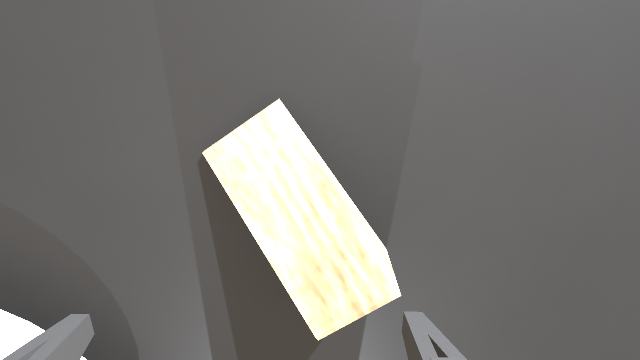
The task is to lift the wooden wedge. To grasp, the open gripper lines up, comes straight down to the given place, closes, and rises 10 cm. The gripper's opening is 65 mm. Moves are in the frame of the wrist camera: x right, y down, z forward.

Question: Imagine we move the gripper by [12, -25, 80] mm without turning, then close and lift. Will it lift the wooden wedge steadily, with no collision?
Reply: No.

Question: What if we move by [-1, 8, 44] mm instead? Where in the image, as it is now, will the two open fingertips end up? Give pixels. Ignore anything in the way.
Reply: [167, 298] and [371, 297]
